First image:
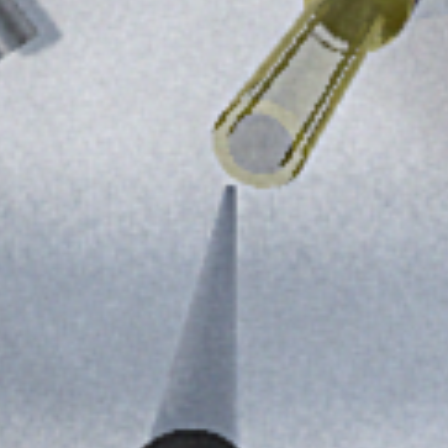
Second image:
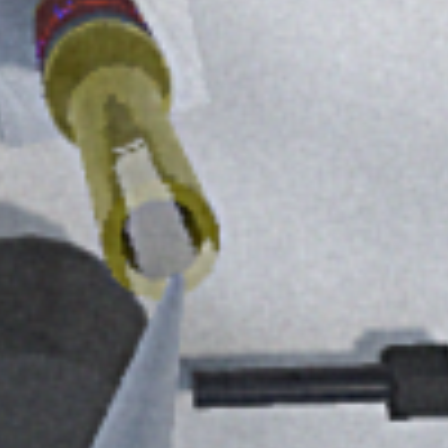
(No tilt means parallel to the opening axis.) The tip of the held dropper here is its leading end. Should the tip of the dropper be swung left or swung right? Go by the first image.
It should be swung right.
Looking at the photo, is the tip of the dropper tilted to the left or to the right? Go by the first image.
To the left.
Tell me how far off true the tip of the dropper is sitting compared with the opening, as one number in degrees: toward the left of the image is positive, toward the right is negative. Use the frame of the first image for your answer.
13°
